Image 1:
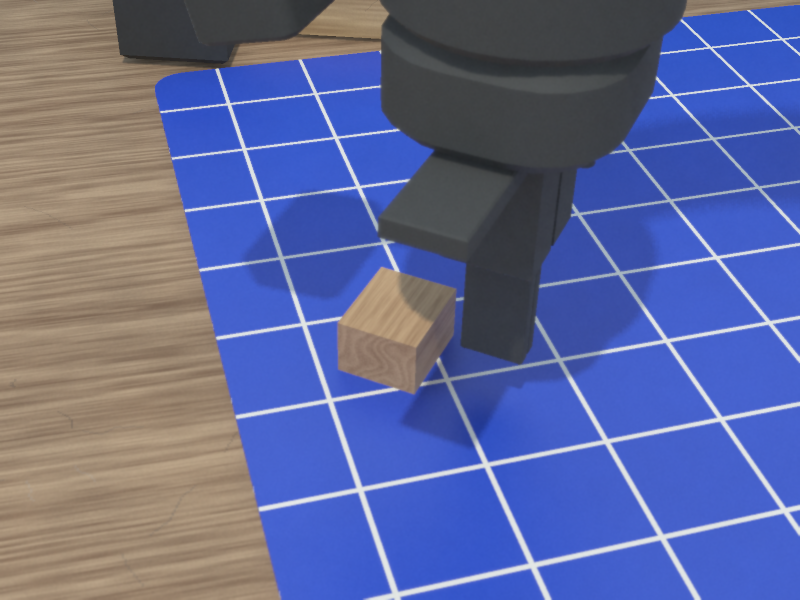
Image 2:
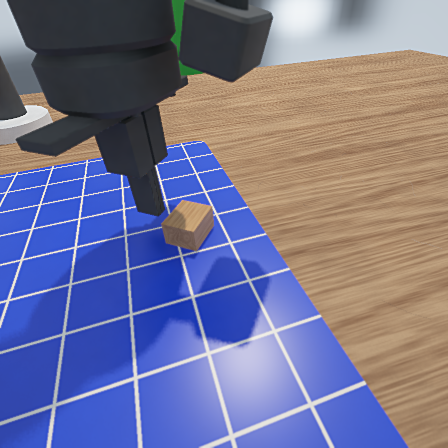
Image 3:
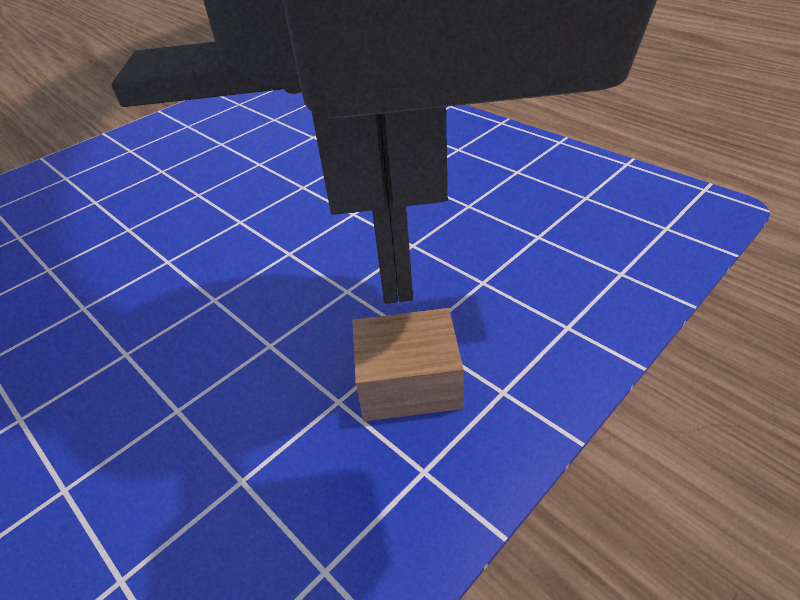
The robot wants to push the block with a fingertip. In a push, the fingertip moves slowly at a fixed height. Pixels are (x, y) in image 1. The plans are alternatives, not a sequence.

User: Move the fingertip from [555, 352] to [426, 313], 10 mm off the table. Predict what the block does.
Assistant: It slides, and turns counterclockwise by about 30° (seen from above).

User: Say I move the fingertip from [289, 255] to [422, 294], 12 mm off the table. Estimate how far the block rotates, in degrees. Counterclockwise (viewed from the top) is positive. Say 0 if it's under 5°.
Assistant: -50

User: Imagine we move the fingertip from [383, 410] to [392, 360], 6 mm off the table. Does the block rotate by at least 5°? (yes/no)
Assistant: no

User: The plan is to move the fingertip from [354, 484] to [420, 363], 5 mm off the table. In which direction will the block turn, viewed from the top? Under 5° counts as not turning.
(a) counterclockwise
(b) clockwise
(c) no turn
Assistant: a

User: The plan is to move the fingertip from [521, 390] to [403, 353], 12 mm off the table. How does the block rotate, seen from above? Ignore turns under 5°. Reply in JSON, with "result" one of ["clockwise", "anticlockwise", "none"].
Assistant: {"result": "clockwise"}

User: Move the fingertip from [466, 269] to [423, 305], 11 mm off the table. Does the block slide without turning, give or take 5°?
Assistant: Yes.

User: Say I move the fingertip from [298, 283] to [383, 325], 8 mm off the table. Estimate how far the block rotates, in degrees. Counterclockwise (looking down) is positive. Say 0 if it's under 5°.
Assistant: 0

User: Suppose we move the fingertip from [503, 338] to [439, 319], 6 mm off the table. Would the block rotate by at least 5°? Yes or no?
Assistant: Yes

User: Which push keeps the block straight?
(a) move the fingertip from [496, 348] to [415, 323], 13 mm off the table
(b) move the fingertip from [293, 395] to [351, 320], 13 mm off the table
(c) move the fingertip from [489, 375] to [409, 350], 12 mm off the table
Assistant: (a)

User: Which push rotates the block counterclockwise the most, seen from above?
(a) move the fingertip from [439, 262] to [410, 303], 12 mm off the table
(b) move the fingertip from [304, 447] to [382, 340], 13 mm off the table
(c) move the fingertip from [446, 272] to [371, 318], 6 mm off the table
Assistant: (c)
